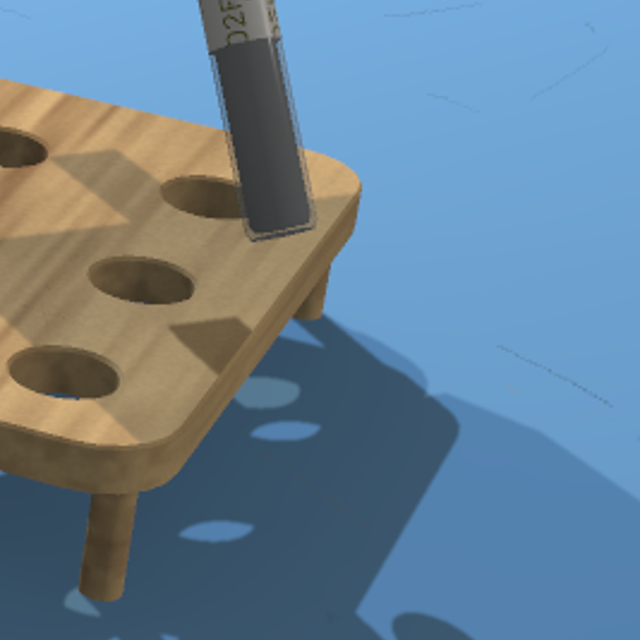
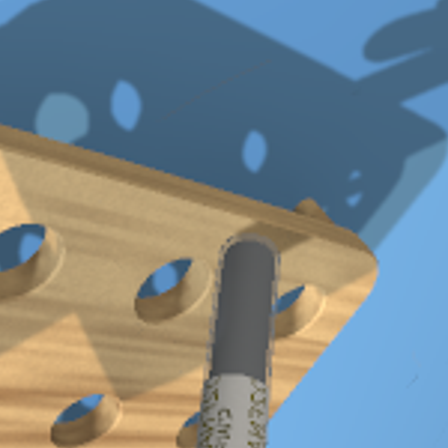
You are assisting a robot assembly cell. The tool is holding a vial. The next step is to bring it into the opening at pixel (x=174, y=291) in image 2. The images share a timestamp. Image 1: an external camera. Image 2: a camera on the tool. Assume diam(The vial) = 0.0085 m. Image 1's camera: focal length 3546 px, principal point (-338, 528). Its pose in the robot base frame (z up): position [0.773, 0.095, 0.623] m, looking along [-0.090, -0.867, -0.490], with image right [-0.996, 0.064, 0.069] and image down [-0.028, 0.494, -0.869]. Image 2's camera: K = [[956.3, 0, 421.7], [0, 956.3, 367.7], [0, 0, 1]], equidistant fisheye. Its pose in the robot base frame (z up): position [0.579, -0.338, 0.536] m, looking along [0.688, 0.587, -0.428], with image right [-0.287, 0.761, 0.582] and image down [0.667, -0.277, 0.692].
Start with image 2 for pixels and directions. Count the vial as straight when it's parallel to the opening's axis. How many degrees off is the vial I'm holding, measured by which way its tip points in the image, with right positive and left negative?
34°
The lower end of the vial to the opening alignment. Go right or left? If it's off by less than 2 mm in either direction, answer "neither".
left
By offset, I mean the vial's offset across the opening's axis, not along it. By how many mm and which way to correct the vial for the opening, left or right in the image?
12 mm left
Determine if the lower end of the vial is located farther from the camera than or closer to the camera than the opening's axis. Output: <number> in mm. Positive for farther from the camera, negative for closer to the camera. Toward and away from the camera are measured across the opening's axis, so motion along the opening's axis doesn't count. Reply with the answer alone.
-9
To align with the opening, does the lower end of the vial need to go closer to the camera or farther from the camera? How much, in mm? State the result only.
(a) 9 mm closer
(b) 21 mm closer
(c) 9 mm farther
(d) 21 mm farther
c
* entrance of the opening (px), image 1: (142, 279)
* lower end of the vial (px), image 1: (282, 234)
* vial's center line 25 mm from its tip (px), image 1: (240, 25)
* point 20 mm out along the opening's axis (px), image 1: (166, 124)
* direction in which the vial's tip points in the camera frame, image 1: [0.19, 0.98, -0.03]
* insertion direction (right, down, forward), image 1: [-0.07, 0.87, 0.49]
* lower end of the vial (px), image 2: (250, 250)
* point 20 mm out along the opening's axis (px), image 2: (238, 384)
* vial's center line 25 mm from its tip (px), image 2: (234, 409)
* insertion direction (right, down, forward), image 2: [-0.58, -0.69, 0.43]
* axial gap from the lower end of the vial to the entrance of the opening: 9 mm
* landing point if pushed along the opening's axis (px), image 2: (220, 210)
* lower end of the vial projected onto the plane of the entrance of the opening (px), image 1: (270, 304)
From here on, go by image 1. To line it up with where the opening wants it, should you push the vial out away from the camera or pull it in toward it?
Push out
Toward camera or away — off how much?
2 mm toward the camera.
